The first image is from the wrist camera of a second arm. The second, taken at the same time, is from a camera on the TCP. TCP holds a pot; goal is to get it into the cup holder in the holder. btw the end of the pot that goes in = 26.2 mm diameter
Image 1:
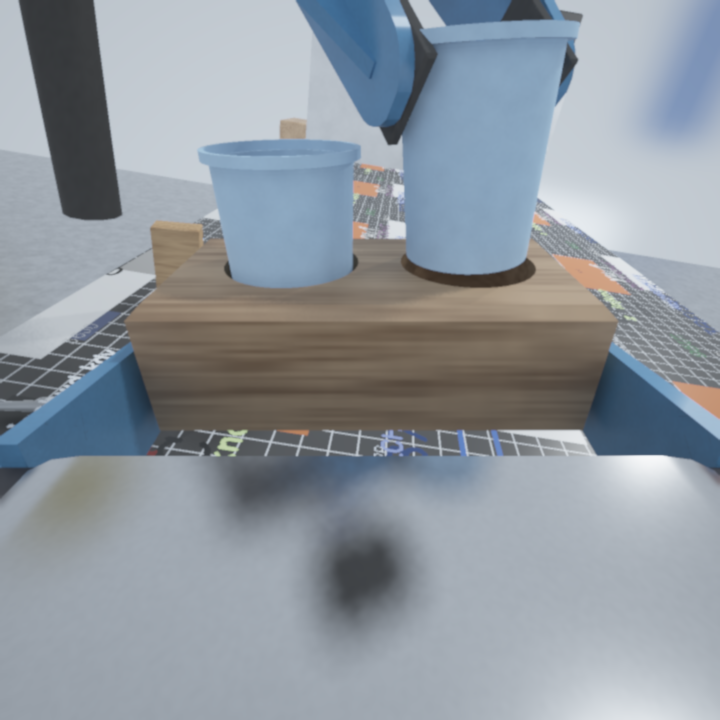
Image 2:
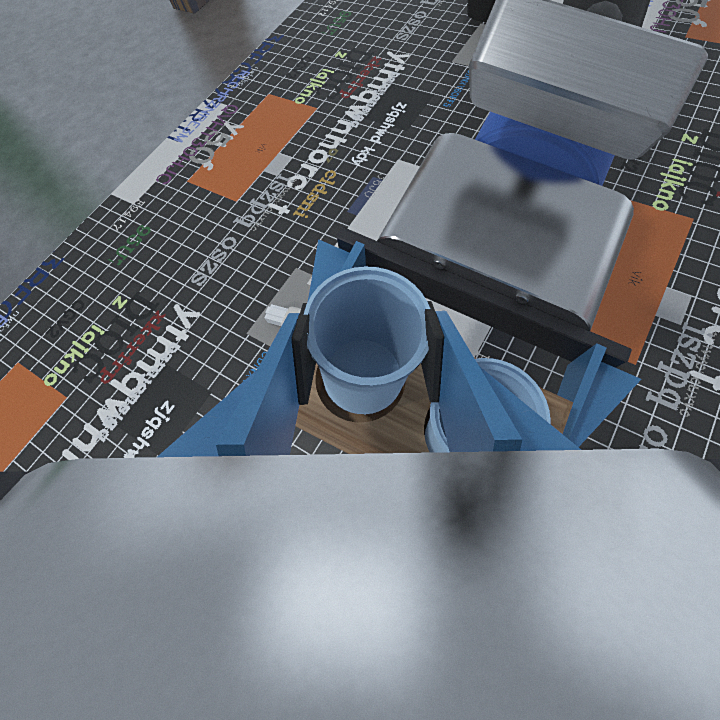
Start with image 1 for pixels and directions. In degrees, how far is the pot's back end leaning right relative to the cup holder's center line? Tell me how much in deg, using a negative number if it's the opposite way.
-2.1
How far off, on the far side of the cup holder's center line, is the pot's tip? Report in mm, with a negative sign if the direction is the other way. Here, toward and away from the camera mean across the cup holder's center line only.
-1
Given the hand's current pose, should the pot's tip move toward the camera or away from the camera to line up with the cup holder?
away
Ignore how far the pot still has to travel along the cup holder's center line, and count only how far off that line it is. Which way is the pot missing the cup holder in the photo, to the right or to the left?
It's missing it to the left.
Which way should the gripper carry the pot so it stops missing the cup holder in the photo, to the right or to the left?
It should carry it to the right.
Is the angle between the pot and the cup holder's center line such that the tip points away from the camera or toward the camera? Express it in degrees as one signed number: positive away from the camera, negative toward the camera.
1.8
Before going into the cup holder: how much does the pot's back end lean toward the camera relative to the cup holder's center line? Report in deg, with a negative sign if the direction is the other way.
1.8
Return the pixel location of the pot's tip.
[464, 251]
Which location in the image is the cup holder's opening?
[466, 262]
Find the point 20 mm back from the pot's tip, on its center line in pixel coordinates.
[472, 154]
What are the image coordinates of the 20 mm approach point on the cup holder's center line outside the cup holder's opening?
[477, 168]
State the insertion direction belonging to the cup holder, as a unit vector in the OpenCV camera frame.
[0.00, 0.86, 0.52]
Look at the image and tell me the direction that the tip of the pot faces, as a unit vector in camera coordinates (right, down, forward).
[0.04, 0.84, 0.53]
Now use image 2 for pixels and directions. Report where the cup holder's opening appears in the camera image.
[360, 377]
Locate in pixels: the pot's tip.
[363, 375]
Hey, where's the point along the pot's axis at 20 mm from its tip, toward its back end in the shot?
[365, 352]
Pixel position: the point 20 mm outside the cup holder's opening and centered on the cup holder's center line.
[359, 356]
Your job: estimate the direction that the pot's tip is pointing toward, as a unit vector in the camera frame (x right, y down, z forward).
[-0.05, 0.37, 0.93]
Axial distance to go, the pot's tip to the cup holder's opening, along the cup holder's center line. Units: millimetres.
3 mm
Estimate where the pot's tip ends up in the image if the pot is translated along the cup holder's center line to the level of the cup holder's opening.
[363, 377]
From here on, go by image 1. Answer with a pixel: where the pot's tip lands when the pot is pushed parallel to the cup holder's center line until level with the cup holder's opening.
[463, 263]
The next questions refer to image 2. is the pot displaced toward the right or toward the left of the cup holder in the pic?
toward the right
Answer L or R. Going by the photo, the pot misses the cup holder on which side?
R
